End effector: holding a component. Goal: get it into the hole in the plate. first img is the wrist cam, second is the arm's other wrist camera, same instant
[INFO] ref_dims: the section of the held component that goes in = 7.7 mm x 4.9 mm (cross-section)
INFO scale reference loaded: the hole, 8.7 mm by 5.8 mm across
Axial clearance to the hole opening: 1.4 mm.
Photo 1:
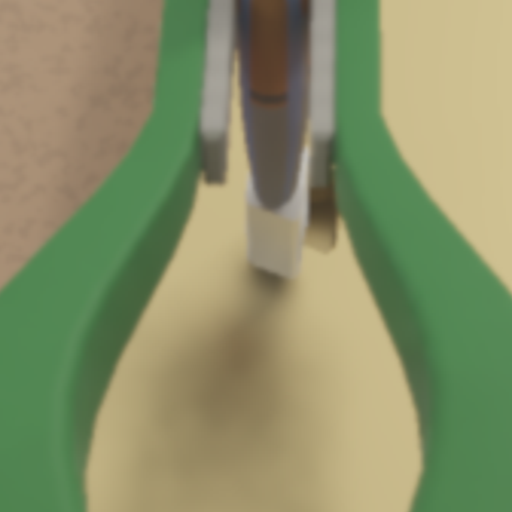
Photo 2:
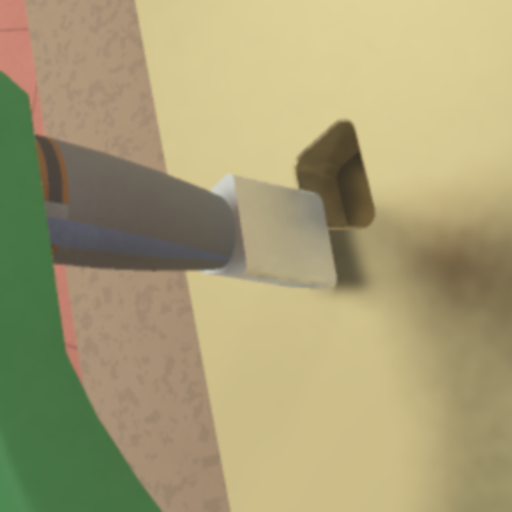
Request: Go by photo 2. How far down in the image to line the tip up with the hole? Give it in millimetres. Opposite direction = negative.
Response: -5.4
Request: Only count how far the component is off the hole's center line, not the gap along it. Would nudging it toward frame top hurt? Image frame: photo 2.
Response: No
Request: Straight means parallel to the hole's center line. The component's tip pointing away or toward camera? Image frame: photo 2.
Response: toward
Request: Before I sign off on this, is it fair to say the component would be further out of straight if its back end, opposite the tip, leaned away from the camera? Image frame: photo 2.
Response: Yes
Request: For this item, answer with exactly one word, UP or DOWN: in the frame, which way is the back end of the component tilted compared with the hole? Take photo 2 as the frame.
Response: UP
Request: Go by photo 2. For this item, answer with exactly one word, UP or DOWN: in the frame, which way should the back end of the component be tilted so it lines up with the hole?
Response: DOWN
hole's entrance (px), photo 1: (308,207)
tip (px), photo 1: (276,242)
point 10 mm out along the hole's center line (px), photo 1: (318,150)
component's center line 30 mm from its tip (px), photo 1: (275,24)
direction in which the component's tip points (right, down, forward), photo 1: [-0.09, 0.67, 0.74]
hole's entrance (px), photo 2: (330,181)
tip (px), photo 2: (305,248)
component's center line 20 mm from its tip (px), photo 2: (102,210)
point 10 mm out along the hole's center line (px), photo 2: (247,165)
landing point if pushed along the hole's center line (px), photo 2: (316,250)
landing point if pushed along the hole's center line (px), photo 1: (275,250)
